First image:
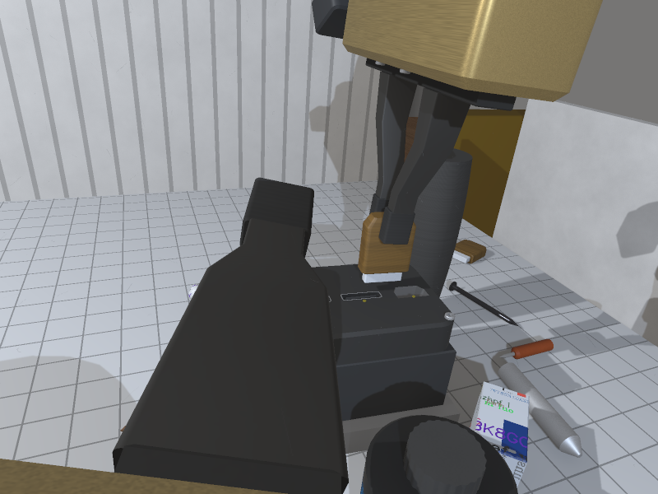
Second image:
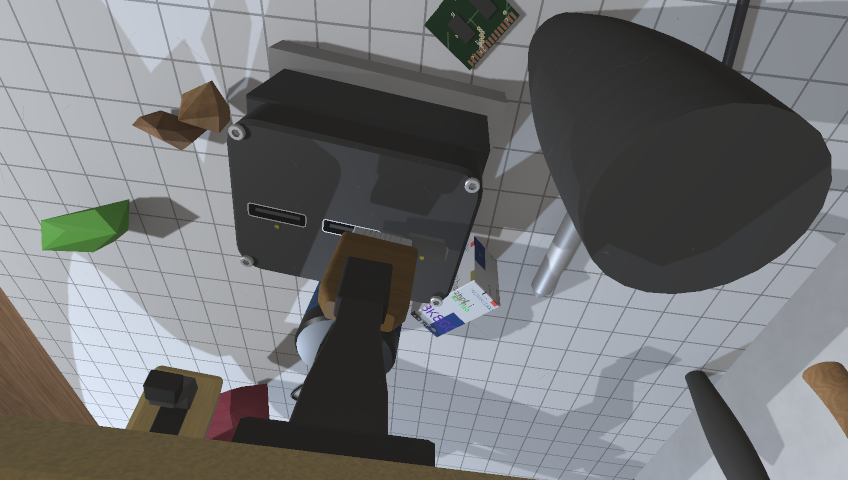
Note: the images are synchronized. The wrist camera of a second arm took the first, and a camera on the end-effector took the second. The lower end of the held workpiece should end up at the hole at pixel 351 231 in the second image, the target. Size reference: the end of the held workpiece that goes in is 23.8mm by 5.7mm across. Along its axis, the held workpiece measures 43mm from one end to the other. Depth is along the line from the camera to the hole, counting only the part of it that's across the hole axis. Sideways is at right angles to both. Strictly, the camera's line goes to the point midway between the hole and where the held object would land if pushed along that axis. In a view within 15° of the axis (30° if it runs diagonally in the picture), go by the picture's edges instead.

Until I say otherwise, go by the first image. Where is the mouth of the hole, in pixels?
(361, 295)
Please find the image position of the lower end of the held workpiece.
(381, 279)
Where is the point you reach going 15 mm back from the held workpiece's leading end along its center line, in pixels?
(384, 258)
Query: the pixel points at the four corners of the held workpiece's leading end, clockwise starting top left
(361, 278), (398, 276), (401, 280), (364, 283)
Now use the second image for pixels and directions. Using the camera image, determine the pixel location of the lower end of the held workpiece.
(382, 238)
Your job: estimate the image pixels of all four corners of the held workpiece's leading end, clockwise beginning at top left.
(354, 225), (412, 239), (409, 250), (352, 237)
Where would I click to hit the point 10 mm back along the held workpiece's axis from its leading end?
(378, 253)
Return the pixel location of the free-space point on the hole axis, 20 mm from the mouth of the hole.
(339, 260)
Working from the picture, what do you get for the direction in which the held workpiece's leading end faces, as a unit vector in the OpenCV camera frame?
[0.09, -0.59, 0.80]
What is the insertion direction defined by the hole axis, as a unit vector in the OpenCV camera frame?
[0.09, -0.59, 0.80]
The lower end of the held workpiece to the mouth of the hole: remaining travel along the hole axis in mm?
7.0 mm
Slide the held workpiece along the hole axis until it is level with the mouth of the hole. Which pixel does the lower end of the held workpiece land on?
(385, 228)
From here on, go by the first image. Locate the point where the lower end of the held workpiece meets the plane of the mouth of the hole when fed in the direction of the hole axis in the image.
(380, 289)
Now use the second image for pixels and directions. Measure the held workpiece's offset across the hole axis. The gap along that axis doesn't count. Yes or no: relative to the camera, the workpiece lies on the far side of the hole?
No
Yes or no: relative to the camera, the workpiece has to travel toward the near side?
No
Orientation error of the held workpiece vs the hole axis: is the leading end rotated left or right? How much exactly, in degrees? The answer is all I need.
0 degrees
